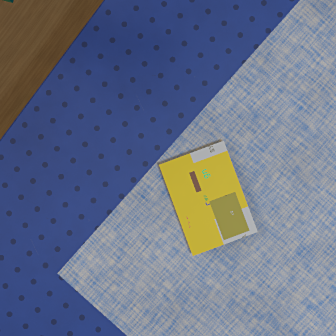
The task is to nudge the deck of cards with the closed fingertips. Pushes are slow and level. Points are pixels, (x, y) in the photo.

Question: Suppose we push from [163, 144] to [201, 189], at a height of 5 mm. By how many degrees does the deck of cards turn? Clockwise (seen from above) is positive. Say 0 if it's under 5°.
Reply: 0
